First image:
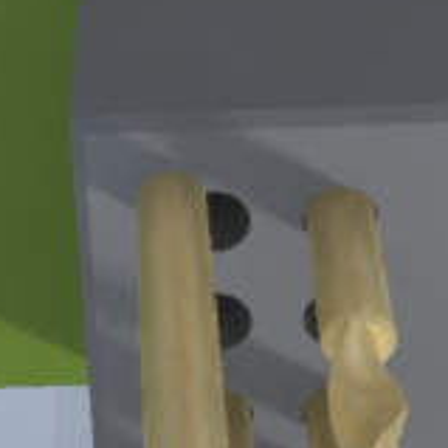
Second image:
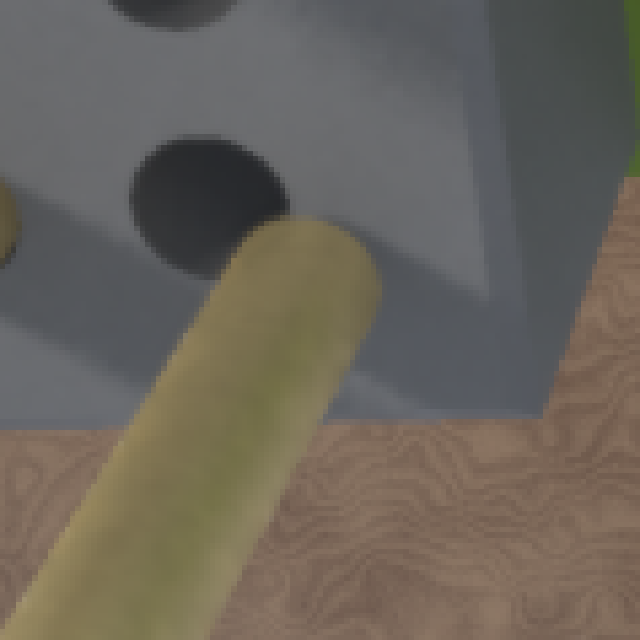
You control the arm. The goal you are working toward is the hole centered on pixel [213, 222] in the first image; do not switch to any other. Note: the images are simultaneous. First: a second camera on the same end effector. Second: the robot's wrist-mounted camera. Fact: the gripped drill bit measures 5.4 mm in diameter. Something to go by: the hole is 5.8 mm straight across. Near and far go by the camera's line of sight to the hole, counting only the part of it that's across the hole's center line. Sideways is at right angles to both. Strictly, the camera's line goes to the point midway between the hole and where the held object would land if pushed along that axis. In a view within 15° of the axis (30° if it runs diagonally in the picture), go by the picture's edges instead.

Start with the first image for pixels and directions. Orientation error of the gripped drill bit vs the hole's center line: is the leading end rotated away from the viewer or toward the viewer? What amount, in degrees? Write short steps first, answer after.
Leading end at [170, 196]
20 mm back along its center line: [181, 366]
If it were straight, that would be at [172, 367]
The difference has a component of 0.8 px toward the viewer
At about 11.61 px/mm, that's 0.8 / 11.61 = 0.1 mm
Its back end leans asin(0.1 / 20) = 0° that way
Answer: 0°

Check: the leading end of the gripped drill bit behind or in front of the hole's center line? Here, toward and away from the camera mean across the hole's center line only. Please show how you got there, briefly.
The first image: leading end at [170, 196], hole at [213, 222]
The second image: leading end at [311, 276], hole at [211, 209]
Let g be the gap along the axis, d the offset away from the first image's camera, and s the offset to the right in the first image
s ≈ -3.3 mm
In the first image it looks -2.1 mm out along the axis: 0.58 g + 0.81 d + 0.02 s = -2.1
In the second image it looks 0.4 mm out along the axis: 0.49 g - 0.72 d + 0.5 s = 0.4
Solving: g = 0.2 mm, d = -2.7 mm
Answer: In front

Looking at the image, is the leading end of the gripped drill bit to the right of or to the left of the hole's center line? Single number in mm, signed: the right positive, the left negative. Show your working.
Leading end at [170, 196], hole at [213, 222]
Gap along the axis ≈ 0.2 mm
Pushed straight in, it lands at [170, 194]
Its miss has a component of 42.2 px to the left
Scale that way ≈ 12.94 px/mm
Offset = 42.2 / 12.94 = 3.3 mm
Answer: -3.3

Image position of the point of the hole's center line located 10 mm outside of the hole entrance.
[217, 302]

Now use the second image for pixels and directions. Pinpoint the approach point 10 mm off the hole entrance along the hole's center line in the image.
[137, 334]

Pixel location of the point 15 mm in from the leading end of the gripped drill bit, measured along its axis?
[195, 479]

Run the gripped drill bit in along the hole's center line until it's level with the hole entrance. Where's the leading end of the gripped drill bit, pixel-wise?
[312, 274]

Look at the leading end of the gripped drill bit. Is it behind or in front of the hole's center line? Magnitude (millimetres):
Behind, 0.5 mm
